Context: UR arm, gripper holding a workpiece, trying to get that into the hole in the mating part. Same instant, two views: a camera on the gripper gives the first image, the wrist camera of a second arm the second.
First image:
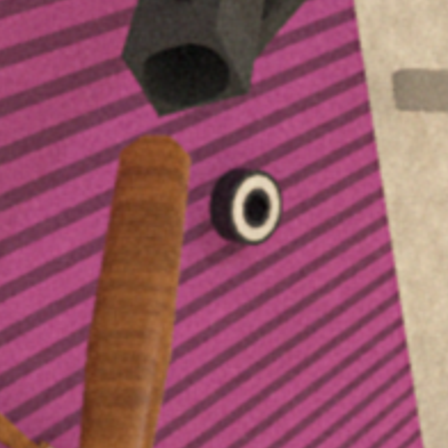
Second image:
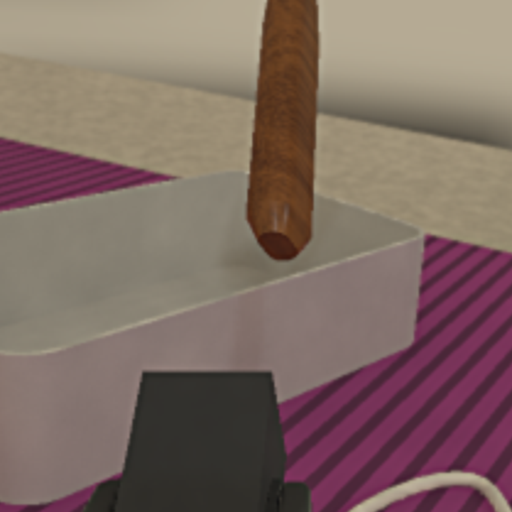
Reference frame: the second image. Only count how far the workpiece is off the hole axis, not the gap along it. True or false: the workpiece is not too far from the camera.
True
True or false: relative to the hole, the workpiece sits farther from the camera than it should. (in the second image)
False
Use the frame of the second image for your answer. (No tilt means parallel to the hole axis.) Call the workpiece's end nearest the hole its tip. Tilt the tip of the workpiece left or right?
Left
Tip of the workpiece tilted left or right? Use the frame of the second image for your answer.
Right
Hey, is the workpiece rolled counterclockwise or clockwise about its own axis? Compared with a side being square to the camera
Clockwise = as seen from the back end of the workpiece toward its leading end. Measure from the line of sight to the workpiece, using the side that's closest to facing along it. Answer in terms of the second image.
Clockwise
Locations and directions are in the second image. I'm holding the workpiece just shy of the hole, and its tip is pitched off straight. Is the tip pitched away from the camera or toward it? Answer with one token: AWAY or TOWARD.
AWAY
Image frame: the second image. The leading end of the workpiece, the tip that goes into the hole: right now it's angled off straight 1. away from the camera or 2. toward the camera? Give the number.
1
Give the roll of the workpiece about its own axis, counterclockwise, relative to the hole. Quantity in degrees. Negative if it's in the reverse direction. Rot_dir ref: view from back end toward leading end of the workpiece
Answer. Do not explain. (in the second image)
-21
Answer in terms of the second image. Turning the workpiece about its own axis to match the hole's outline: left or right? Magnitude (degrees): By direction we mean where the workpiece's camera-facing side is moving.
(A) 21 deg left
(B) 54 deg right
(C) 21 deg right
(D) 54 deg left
C
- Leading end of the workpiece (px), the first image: (157, 145)
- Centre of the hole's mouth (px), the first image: (185, 75)
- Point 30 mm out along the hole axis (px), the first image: (162, 176)
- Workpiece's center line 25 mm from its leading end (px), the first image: (143, 247)
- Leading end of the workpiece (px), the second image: (278, 246)
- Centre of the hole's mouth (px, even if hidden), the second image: (219, 413)
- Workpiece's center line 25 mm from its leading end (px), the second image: (285, 126)
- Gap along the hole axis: 28 mm
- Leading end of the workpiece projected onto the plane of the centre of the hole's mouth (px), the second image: (260, 406)
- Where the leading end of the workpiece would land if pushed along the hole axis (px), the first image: (180, 50)
